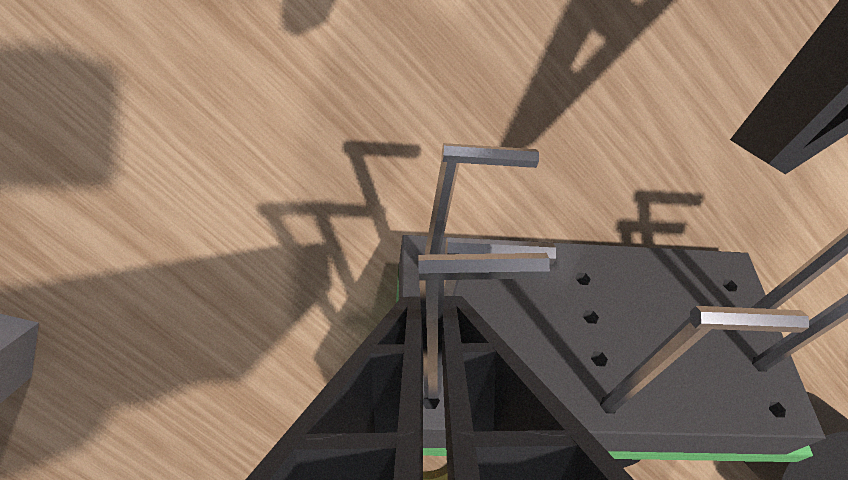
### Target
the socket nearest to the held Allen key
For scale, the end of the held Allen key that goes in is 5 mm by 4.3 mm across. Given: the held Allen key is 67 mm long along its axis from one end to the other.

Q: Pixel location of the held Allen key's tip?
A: (432, 391)

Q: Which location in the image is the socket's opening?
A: (430, 400)

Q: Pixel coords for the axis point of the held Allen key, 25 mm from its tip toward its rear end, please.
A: (432, 354)

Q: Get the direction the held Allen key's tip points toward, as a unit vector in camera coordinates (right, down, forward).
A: [0.02, 0.60, 0.80]

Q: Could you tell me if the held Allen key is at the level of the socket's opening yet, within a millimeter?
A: No

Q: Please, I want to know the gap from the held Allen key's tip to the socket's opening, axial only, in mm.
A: 7

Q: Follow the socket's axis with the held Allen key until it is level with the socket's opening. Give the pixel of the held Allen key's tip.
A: (430, 400)

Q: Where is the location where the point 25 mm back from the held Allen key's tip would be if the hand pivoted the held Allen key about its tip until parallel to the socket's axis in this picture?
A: (444, 356)

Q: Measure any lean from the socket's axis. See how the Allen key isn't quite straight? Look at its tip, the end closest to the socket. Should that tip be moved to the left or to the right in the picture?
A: Left
